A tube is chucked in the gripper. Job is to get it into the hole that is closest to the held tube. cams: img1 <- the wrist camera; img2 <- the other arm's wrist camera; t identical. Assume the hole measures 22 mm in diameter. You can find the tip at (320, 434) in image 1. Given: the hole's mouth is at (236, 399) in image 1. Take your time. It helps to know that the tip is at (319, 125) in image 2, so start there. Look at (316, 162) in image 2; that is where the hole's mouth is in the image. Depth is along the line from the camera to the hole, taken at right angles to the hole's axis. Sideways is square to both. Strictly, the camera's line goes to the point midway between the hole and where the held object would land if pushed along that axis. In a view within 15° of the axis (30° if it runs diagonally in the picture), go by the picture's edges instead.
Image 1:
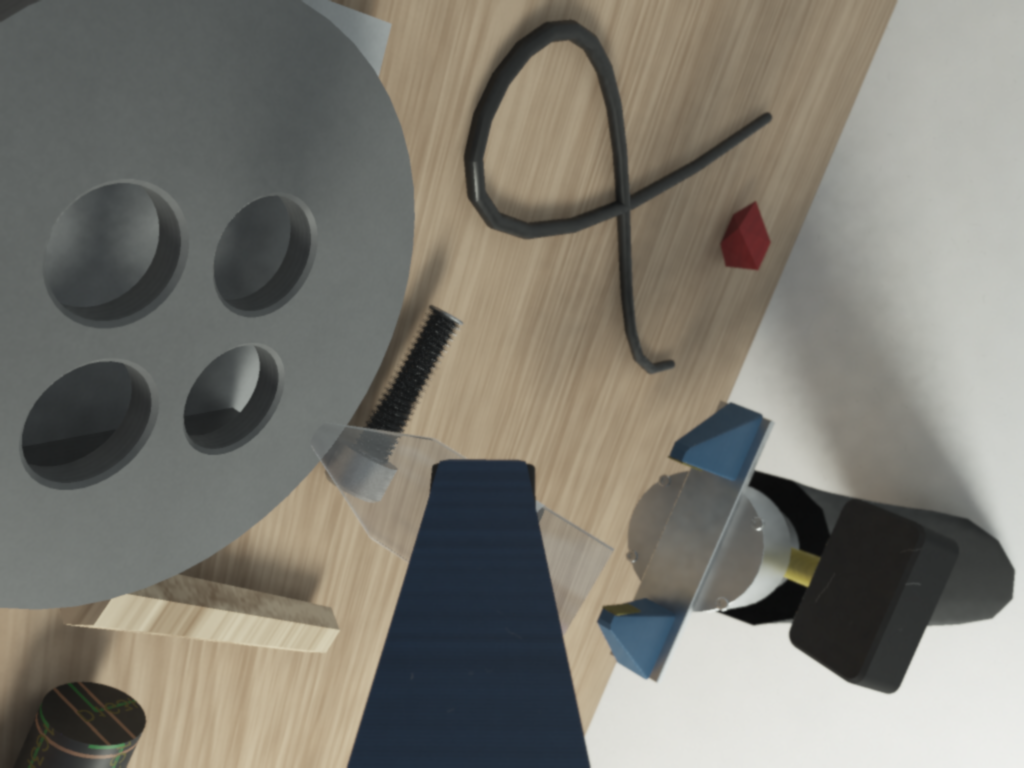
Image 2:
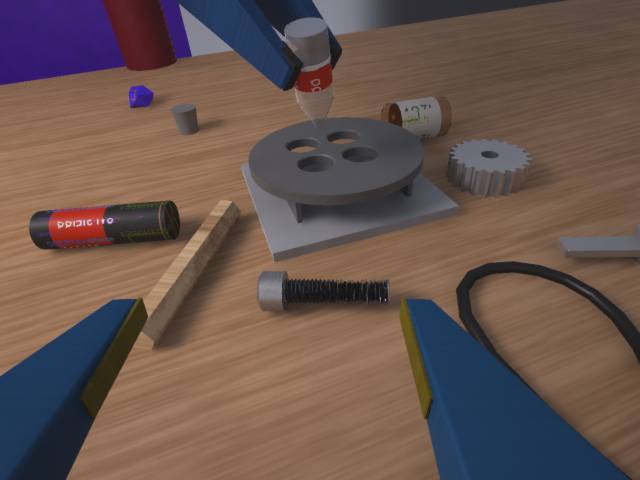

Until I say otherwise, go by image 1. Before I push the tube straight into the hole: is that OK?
Not yet. Tilt the tube's tail end 13.9° towards the camera, pivoting on its tip. Move the tube 2.9 mm down in the image and 2.8 mm away from the camera. Then guide it straight in.
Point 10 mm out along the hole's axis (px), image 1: (271, 423)
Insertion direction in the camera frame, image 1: [-0.80, -0.43, 0.43]
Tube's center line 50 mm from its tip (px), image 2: (306, 36)
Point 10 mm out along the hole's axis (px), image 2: (314, 147)
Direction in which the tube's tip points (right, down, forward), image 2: [0.12, 0.62, 0.78]
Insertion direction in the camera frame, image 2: [0.07, 0.79, 0.62]
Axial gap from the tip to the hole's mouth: 22.3 mm
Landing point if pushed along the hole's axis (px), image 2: (321, 160)
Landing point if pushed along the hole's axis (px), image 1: (237, 381)

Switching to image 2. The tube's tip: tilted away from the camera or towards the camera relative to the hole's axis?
Away
